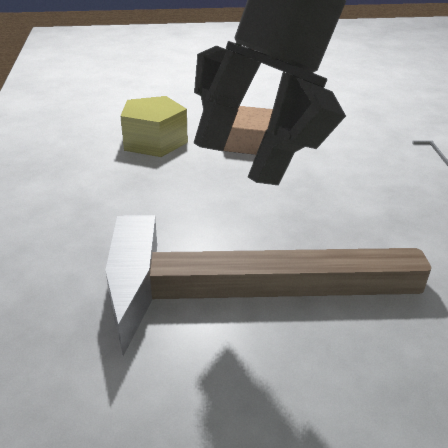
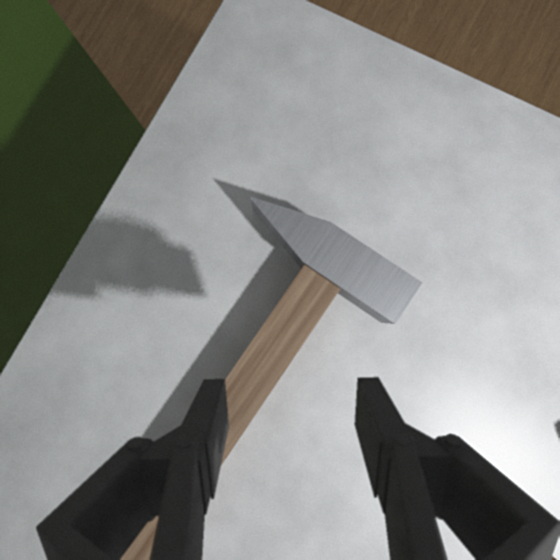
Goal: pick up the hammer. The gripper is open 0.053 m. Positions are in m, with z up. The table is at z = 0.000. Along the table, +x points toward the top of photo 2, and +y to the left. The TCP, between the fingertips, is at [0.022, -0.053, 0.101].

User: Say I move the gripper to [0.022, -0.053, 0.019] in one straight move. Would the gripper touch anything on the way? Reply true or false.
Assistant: true

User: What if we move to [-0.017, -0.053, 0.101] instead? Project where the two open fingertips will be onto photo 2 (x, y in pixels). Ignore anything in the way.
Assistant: [225, 501] and [357, 500]

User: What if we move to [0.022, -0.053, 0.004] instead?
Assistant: [251, 367] and [327, 366]

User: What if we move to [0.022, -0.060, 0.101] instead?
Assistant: [245, 402] and [373, 401]

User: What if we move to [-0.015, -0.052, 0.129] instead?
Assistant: [208, 544] and [374, 544]

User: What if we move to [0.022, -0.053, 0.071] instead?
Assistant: [237, 387] and [343, 386]

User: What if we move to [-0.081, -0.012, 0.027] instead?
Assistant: [178, 548] and [266, 548]
